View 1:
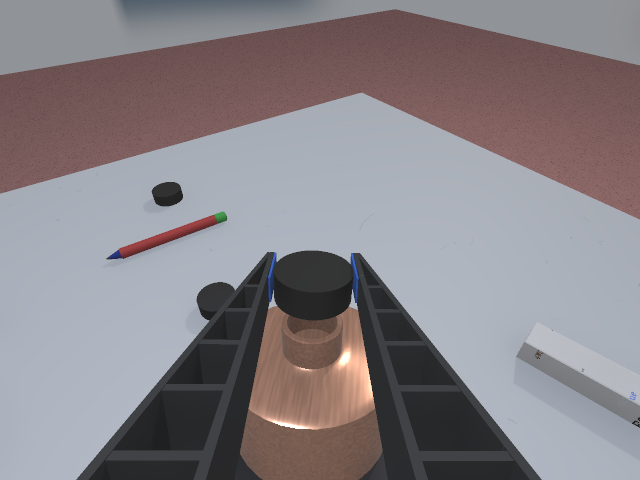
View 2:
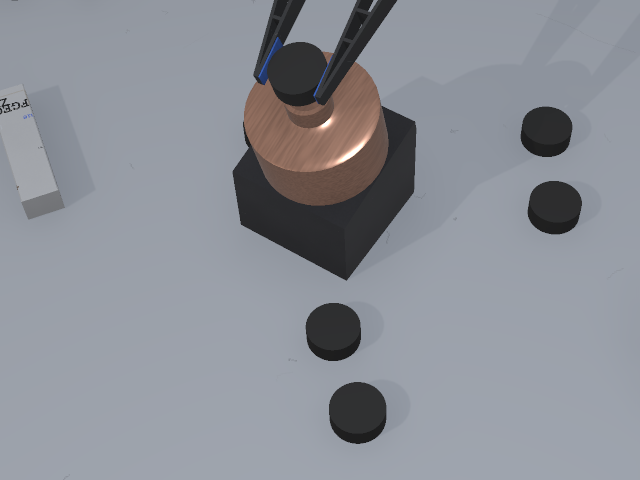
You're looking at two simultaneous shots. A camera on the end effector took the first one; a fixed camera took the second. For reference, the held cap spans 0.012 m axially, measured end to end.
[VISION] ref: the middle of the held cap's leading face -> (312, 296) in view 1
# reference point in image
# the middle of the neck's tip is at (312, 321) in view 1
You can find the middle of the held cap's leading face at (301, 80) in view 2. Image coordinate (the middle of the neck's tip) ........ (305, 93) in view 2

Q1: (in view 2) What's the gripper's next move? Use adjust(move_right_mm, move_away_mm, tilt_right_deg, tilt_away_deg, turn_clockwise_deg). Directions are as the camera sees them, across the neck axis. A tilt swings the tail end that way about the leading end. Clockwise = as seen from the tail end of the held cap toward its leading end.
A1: adjust(0.0, -0.2, 2, 0, 0)
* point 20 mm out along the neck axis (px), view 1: (312, 277)
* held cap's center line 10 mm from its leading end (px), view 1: (313, 273)
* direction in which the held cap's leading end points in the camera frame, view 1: [-0.04, 0.89, 0.45]
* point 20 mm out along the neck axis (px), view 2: (298, 71)
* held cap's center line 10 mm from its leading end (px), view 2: (297, 69)
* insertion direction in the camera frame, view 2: [0.16, 0.41, 0.90]
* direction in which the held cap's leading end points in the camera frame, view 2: [0.19, 0.39, 0.90]
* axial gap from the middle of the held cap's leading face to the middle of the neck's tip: 12 mm
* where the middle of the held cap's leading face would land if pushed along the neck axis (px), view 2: (305, 93)
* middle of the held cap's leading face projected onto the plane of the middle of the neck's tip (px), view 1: (312, 321)
